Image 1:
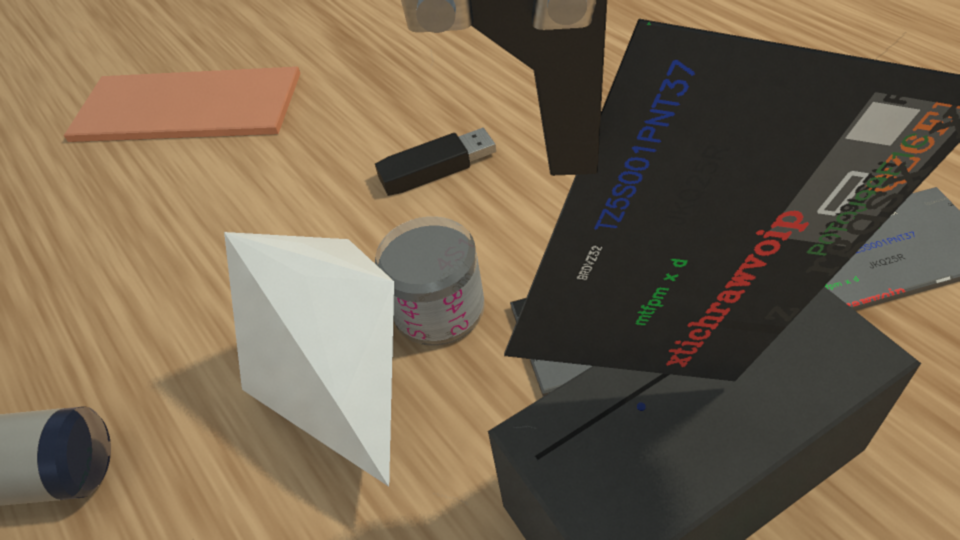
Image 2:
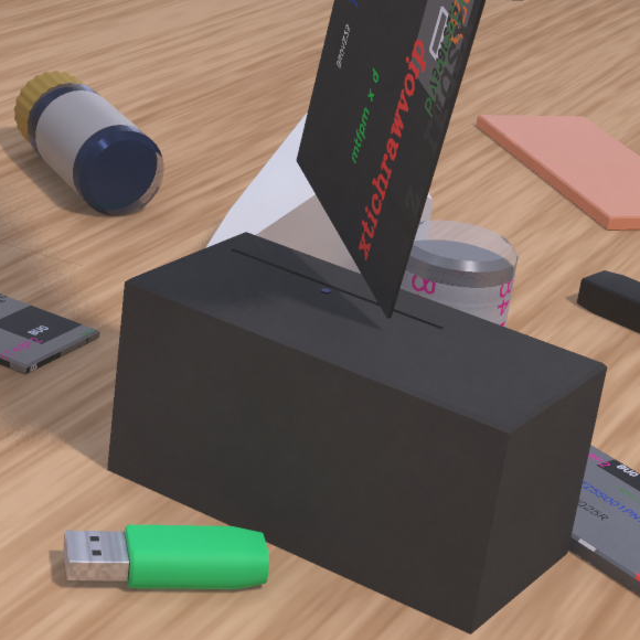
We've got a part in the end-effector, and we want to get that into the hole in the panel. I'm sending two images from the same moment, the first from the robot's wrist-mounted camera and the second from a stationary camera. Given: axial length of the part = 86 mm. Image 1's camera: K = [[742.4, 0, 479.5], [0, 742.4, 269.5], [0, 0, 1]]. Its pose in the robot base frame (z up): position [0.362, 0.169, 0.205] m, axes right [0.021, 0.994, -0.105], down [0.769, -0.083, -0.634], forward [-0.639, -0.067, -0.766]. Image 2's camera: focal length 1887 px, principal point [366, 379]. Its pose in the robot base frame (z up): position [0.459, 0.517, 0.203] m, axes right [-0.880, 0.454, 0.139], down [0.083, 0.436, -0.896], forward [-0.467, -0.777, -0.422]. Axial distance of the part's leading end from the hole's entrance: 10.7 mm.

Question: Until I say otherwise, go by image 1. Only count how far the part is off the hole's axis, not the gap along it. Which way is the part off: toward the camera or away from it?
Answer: Away from the camera, 0.8 mm.
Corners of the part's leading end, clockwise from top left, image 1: [510, 353], [728, 377], [729, 381], [510, 357]
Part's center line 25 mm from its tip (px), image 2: [366, 141]
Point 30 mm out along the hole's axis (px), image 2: [353, 155]
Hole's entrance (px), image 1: [631, 396]
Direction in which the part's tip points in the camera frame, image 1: [-0.18, 0.59, 0.78]
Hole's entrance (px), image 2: [334, 287]
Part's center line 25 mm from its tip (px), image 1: [662, 306]
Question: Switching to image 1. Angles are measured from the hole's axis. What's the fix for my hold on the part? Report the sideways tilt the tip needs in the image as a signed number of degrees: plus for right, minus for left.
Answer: 16°
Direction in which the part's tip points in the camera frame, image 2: [-0.22, 0.73, 0.64]
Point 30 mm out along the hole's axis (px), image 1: [639, 322]
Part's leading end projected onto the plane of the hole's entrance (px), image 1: [619, 392]
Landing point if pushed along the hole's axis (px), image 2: [334, 282]
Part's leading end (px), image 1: [621, 367]
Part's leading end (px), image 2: [341, 236]
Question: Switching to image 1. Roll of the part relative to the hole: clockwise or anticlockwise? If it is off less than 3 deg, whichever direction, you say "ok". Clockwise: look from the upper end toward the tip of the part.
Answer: Clockwise
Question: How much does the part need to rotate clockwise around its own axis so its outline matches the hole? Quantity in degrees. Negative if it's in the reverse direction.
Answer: -33
